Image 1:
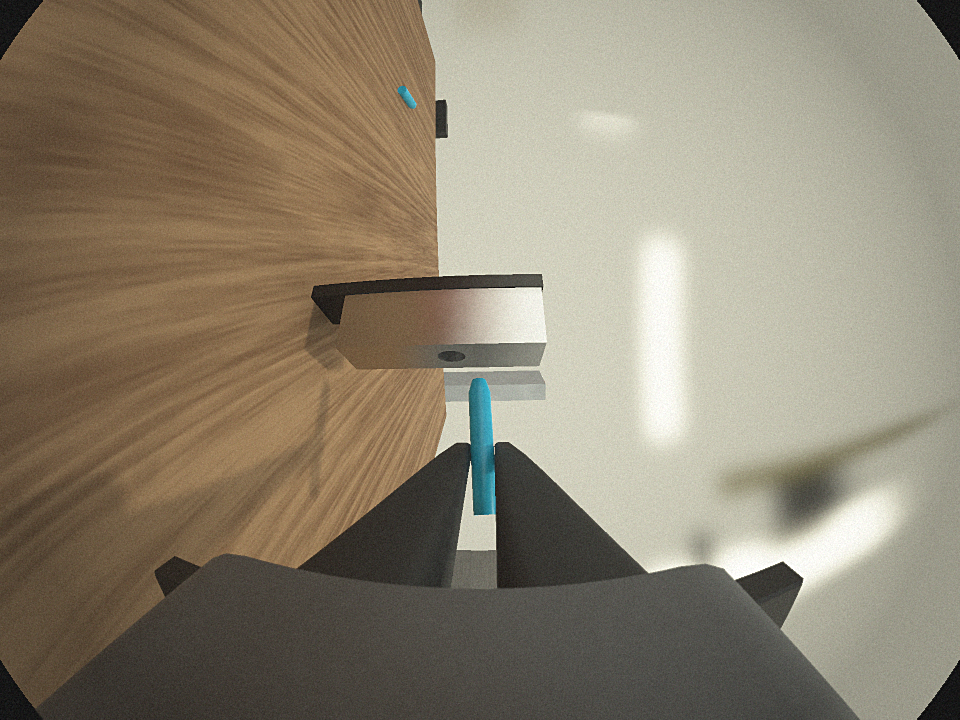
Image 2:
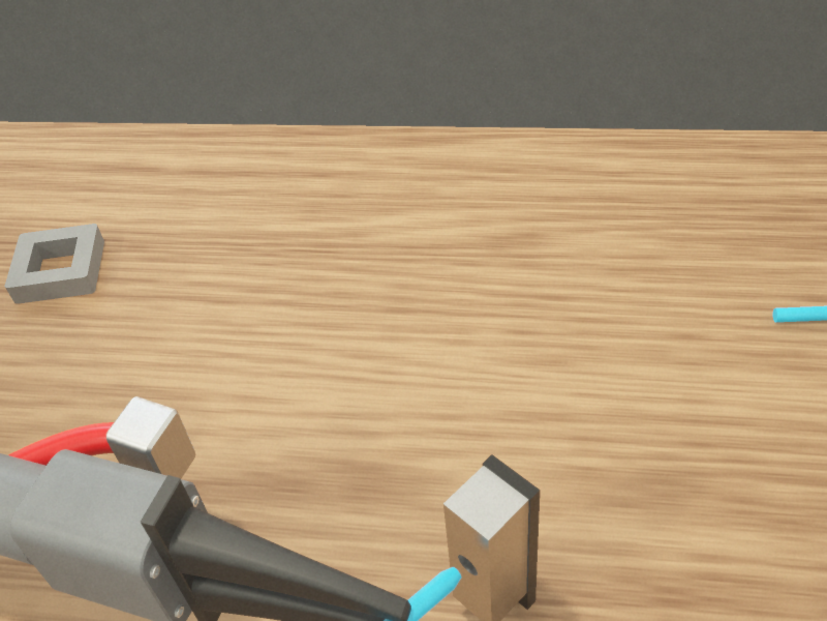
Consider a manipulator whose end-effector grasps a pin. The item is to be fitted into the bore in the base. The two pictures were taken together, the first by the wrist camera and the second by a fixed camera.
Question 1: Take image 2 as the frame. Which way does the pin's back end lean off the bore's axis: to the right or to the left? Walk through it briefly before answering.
Tip at (456, 572)
20 mm back along its center line: (418, 605)
If it were straight, that would be at (420, 608)
The difference has a component of 3.9 px to the left
At about 2.72 px/mm, that's 3.9 / 2.72 = 1.4 mm
Its back end leans asin(1.4 / 20) = 4° that way, so its tip points to the right
=> left

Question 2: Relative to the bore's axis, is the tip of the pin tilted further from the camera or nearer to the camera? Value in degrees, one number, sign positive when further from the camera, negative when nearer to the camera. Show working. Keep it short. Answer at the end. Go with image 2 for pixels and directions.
If it were straight, the pin would be seen about 72° from end-on
It's seen about 71° from end-on
Its back end leans 72 - 71 = 1° nearer to the camera, so its tip points further from the camera
=> +1

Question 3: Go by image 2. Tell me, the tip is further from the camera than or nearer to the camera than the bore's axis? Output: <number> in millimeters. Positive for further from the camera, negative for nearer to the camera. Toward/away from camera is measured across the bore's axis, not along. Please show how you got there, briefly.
Image 2: tip at (456, 572), bore at (467, 565)
Image 1: tip at (478, 380), bore at (451, 356)
Let g be the gap along the axis, d the offset away from image 2's camera, and s the offset to the right in image 2
s ≈ -1.0 mm
In image 2 it looks 5.1 mm out along the axis: 0.95 g + 0.32 d = 5.1
In image 1 it looks 10.5 mm across the axis (right is positive): -0.97 d - 0.24 s = 10.5
Solving: g = 8.9 mm, d = -10.6 mm
=> -10.6
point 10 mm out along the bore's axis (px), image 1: (450, 381)
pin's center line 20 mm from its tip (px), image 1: (481, 432)
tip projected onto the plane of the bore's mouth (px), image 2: (472, 557)
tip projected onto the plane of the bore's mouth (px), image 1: (478, 358)

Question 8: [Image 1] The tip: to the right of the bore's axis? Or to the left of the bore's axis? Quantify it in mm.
right, 10.4 mm

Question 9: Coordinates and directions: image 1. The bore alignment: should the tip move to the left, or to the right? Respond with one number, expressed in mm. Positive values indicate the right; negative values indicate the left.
-10.4
